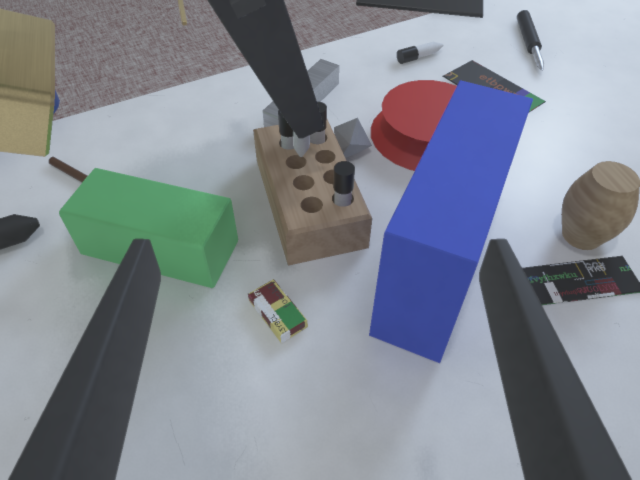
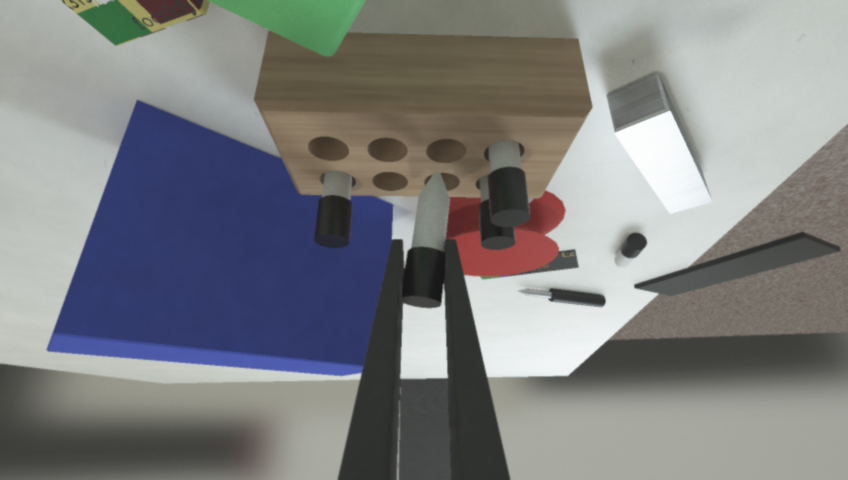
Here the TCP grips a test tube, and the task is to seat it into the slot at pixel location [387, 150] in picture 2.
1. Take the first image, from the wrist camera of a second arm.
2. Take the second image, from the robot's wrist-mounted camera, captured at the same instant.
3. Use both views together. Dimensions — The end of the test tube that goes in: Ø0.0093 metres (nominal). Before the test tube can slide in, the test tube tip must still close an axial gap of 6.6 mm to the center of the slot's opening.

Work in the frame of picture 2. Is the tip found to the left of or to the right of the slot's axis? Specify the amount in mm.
Right, 15.3 mm
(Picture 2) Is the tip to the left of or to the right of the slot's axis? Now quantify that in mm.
Right, 15.3 mm
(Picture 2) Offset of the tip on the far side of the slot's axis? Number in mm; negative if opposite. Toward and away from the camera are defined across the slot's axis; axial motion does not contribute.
2.6
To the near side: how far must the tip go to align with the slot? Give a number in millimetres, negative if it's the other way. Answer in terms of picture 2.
2.6
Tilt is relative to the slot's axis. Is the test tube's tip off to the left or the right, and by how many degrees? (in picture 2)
The right, 7°
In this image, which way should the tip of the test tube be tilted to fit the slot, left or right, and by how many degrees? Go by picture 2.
Left, 7 degrees
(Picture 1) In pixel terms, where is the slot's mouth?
(303,182)
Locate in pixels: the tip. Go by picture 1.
(301,155)
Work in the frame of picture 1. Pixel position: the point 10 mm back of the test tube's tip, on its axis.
(301,143)
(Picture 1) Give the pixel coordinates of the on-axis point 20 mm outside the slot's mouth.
(302,155)
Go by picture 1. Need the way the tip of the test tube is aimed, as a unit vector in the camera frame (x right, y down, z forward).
[-0.05, 0.54, 0.84]
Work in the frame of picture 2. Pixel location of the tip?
(437,174)
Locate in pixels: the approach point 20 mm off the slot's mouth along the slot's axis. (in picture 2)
(385,208)
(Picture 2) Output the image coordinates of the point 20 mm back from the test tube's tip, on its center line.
(429,233)
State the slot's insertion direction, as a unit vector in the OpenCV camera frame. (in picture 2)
[0.00, -0.91, 0.41]
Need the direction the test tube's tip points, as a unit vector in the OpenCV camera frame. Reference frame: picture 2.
[0.12, -0.91, 0.40]
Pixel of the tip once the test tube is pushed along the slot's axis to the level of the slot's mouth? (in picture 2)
(437,156)
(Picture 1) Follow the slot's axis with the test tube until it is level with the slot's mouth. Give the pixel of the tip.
(301,164)
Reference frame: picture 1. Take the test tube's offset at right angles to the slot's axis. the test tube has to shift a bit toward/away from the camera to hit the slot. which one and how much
toward, 15.5 mm
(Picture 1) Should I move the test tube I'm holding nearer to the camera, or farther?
I should move it nearer.
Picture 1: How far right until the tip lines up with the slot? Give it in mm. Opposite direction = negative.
1.0
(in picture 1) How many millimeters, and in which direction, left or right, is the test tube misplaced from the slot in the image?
1.0 mm, left
